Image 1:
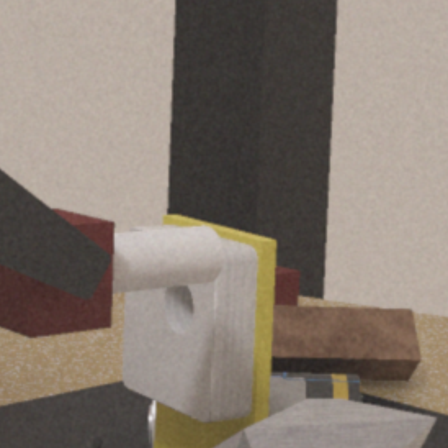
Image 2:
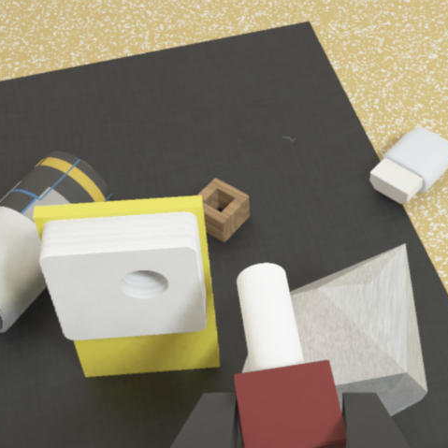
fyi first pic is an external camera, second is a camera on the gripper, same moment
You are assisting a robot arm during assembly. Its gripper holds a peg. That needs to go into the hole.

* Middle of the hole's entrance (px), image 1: (178, 305)
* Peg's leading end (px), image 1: (205, 254)
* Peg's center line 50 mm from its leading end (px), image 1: (9, 273)
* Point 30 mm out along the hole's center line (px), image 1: (70, 316)
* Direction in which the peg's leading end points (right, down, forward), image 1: [0.75, -0.03, 0.66]
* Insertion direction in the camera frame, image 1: [0.81, -0.01, 0.59]
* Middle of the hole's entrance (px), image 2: (144, 284)
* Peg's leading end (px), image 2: (261, 278)
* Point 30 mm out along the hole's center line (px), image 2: (141, 380)
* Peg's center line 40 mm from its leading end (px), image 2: (287, 421)
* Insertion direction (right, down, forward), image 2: [-0.09, -0.73, 0.67]
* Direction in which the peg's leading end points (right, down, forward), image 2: [-0.17, -0.73, 0.66]
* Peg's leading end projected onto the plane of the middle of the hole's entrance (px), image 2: (257, 235)
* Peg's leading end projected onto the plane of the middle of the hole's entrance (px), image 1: (257, 250)
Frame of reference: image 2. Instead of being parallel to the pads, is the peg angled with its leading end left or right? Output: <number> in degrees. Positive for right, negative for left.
-10
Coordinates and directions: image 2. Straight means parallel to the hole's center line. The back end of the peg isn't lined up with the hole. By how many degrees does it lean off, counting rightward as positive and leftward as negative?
+5°
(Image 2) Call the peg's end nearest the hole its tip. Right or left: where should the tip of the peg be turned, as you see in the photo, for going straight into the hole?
right
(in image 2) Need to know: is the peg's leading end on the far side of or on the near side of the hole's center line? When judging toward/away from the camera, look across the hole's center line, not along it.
Near side
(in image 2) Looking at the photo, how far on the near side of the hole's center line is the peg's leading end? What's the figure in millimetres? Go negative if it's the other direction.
20.7
